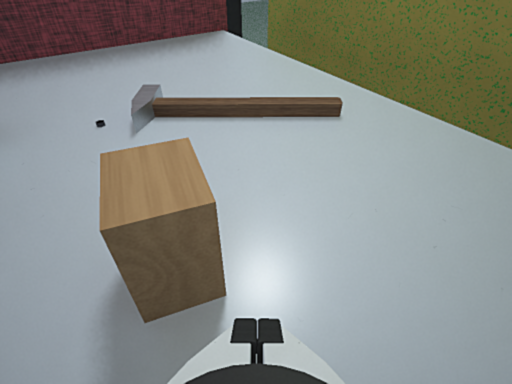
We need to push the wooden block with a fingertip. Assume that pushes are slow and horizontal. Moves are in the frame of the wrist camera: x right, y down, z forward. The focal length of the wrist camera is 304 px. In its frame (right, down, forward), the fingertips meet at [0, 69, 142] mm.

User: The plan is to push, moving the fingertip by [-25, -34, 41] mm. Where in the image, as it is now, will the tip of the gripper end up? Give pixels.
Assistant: [215, 249]

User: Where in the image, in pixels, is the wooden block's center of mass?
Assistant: [167, 228]

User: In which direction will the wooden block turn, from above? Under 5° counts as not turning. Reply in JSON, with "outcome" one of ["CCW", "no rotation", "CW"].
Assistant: {"outcome": "CCW"}

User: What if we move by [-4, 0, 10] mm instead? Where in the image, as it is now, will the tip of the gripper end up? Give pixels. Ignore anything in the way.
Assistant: [249, 329]

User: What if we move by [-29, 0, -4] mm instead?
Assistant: [193, 343]

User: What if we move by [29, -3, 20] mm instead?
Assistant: [310, 314]

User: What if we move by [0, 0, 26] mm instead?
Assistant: [256, 316]

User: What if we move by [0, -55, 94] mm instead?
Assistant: [256, 209]

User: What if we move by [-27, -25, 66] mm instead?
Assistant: [216, 256]
